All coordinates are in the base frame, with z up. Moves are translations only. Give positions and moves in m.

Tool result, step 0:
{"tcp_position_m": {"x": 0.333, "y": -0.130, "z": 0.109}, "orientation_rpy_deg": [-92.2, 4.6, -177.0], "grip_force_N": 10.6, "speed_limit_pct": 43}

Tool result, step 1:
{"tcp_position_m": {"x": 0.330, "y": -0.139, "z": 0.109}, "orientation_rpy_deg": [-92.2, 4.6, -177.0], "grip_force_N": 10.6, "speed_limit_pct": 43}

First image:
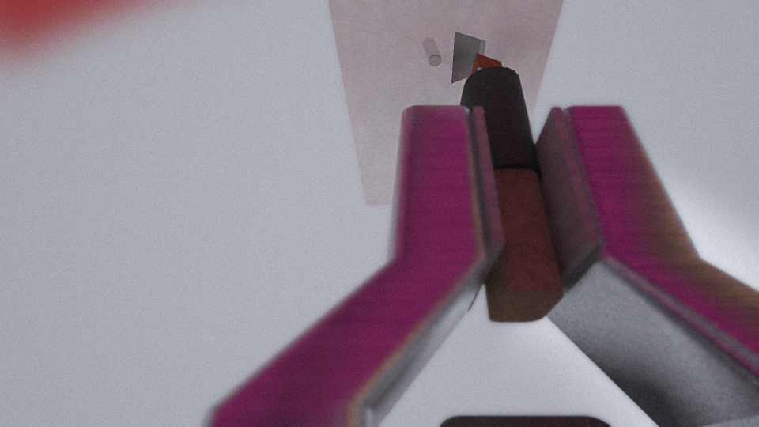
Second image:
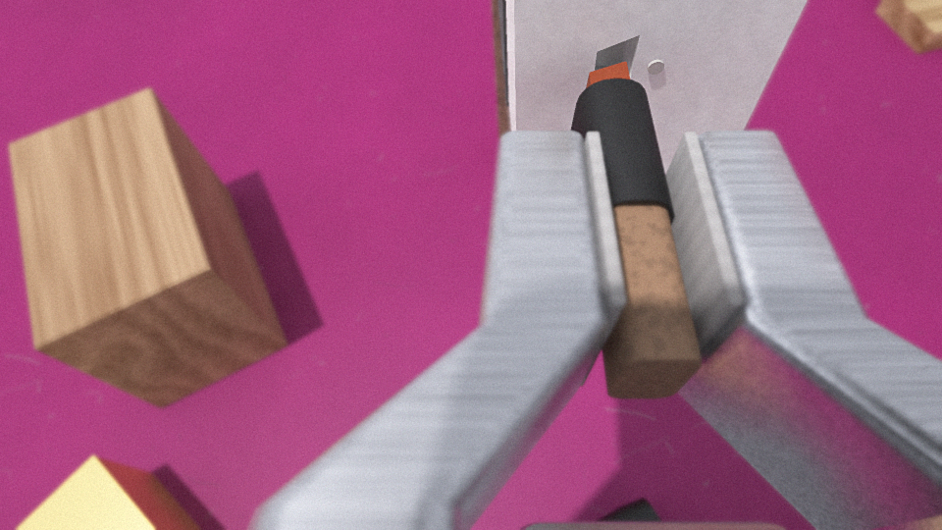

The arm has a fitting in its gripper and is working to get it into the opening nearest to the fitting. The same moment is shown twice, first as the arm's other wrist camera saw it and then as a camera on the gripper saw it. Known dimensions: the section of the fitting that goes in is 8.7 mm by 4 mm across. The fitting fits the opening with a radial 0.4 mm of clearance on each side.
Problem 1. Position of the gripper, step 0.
{"x": 0.333, "y": -0.130, "z": 0.109}
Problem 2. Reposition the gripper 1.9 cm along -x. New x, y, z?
{"x": 0.311, "y": -0.139, "z": 0.109}
